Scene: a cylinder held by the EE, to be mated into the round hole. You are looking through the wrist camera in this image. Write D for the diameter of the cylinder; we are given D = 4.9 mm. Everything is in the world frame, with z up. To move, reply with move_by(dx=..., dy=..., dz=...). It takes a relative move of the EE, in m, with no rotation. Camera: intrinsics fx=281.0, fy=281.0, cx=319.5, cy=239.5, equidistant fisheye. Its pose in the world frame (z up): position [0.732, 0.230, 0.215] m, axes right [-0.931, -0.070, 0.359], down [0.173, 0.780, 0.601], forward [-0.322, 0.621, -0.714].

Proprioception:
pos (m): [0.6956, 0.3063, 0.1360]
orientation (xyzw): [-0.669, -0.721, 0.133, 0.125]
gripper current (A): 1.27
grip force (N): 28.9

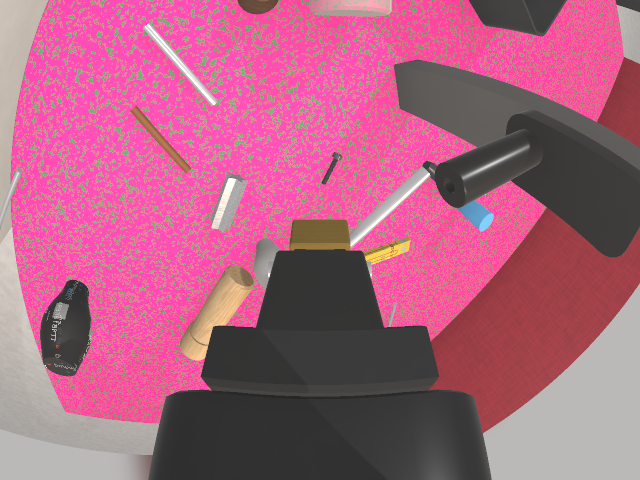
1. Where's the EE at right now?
[0.6956, 0.3063, 0.1360]
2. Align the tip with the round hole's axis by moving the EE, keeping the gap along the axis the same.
move_by(dx=-0.0001, dy=0.0002, dz=0.0119)
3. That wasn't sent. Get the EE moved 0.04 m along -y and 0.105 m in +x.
move_by(dx=0.1050, dy=-0.0400, dz=0.0000)
